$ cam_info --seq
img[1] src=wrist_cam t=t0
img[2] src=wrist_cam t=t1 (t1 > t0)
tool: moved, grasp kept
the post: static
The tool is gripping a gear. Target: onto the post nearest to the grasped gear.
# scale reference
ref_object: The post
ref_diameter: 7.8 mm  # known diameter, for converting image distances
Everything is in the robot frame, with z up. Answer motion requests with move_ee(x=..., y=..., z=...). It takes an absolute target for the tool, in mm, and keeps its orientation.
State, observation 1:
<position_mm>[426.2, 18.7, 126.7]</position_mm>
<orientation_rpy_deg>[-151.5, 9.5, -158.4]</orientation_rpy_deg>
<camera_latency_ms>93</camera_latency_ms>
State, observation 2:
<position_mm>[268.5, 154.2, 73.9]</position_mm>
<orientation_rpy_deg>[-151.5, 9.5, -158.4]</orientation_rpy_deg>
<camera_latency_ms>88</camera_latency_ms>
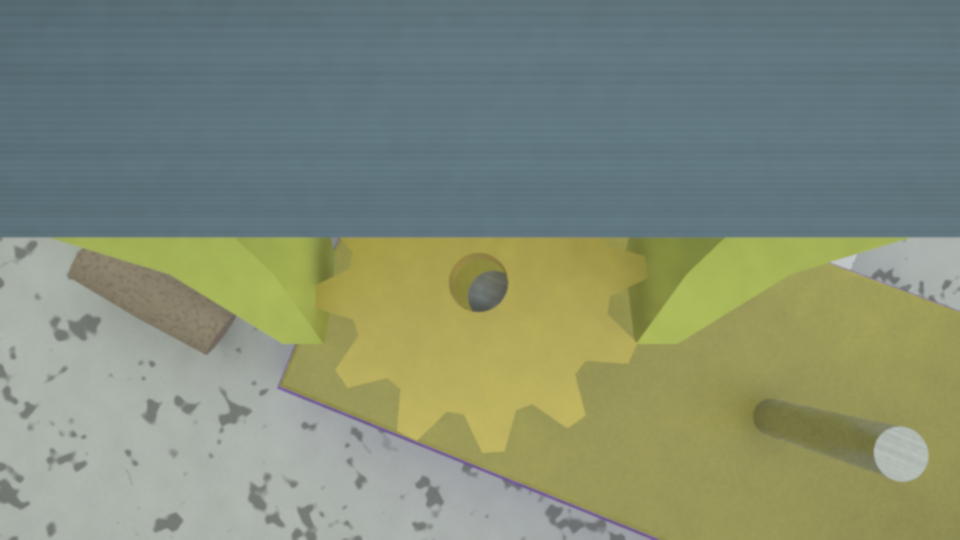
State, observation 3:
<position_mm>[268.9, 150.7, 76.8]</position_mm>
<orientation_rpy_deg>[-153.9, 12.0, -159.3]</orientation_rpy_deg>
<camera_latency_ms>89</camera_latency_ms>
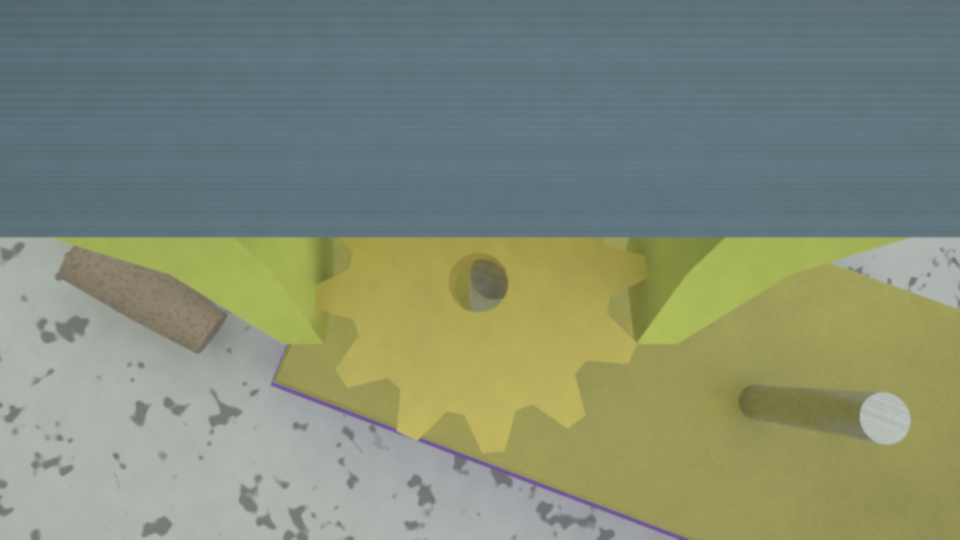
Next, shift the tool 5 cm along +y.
move_ee(x=268.9, y=200.7, z=76.8)
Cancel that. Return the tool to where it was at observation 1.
move_ee(x=426.2, y=18.7, z=126.7)
